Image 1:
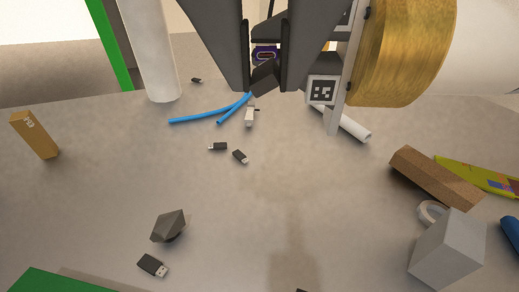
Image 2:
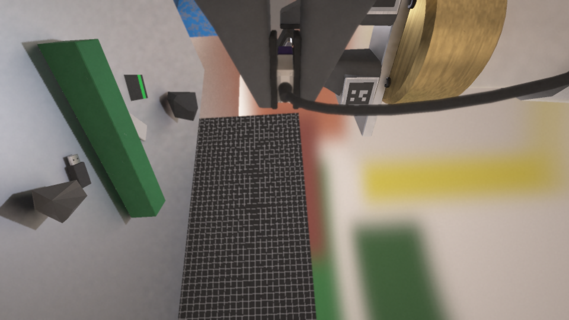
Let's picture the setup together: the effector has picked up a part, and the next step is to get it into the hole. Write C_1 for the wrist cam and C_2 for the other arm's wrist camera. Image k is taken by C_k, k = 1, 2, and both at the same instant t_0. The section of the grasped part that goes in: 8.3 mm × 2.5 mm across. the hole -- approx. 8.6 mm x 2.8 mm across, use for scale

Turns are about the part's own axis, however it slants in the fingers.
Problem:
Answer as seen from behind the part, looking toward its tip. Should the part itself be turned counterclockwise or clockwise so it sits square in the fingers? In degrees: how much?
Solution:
clockwise, 31.2°
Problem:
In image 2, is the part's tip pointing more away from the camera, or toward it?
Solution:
toward
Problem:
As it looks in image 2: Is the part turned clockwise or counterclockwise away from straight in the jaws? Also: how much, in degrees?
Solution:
clockwise, 31.2°
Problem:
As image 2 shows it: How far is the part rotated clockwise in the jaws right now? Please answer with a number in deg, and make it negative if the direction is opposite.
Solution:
+31.2
